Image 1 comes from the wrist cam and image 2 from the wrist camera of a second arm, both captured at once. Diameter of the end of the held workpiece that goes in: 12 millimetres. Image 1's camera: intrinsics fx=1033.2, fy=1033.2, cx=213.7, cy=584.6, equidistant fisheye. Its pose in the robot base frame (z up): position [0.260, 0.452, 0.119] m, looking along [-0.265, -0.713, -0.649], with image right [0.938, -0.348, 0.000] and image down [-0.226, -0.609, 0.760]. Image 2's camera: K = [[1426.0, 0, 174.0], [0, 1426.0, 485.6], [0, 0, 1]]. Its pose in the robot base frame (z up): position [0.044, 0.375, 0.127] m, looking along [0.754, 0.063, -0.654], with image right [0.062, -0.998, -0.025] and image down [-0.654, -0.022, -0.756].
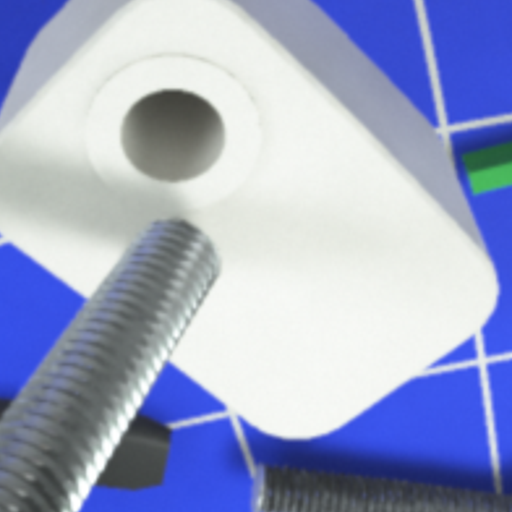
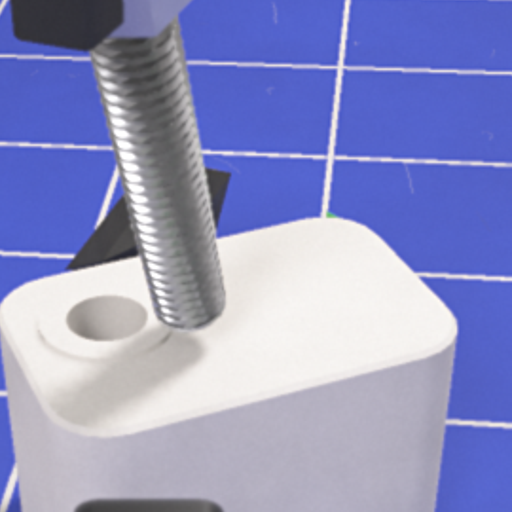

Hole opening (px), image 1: (172, 136)
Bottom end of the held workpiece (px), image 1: (179, 254)
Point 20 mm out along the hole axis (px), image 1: (166, 210)
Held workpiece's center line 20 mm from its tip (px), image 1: (119, 341)
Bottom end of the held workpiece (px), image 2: (190, 305)
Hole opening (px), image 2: (106, 317)
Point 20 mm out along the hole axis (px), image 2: (99, 208)
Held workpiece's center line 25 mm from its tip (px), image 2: (167, 195)
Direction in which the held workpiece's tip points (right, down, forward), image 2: [0.14, 0.52, 0.84]
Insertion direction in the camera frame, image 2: [0.02, 0.76, 0.65]
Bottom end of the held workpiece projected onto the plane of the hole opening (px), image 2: (190, 334)
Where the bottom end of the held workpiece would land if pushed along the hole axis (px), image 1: (180, 233)
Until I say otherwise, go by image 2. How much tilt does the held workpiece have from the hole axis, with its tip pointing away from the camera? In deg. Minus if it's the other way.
17
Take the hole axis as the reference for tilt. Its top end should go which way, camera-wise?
Away from the camera.
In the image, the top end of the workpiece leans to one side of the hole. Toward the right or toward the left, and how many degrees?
Toward the left, 7°
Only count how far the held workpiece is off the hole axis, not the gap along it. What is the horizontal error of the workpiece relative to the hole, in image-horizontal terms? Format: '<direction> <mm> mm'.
right 13 mm
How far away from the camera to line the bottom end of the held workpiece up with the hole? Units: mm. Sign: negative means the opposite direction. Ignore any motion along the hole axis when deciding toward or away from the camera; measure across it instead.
6
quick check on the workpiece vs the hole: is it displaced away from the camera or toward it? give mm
toward the camera, 6 mm
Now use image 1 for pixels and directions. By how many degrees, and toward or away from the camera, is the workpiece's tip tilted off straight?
2 degrees, toward the camera.
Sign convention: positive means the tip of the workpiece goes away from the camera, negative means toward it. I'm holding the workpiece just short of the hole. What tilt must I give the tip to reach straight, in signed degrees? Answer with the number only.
2
